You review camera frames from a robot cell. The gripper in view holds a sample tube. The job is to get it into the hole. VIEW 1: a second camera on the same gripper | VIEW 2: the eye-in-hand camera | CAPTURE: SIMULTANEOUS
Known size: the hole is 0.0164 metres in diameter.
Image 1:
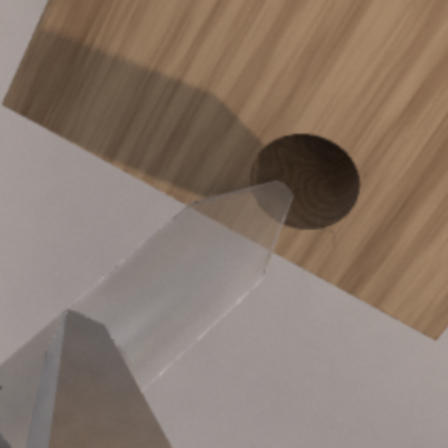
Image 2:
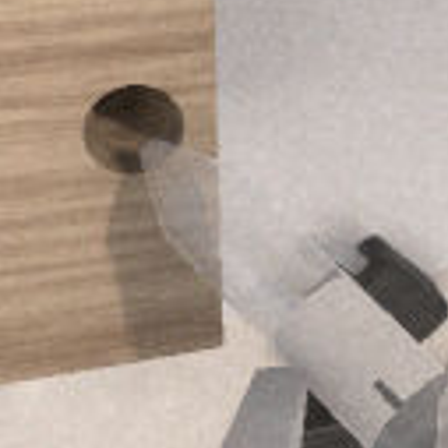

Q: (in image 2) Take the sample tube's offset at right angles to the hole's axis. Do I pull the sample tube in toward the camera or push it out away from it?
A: Pull it in toward the camera, 2.6 mm.

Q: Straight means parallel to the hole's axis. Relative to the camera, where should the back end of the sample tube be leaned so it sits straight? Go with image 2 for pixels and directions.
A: Toward the camera

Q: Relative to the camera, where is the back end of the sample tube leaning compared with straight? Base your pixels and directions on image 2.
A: Away from the camera

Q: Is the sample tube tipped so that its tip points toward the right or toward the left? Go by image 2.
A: Its tip points toward the left.

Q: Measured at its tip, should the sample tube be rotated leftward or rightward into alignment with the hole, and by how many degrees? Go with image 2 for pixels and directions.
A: Rightward, 23°

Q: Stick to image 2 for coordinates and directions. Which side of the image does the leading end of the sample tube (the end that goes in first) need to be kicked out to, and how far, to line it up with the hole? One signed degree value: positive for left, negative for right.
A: -23°

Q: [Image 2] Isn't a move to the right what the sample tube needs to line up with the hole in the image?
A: No

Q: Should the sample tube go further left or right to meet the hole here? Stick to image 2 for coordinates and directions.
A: left

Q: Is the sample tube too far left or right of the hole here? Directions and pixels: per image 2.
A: right
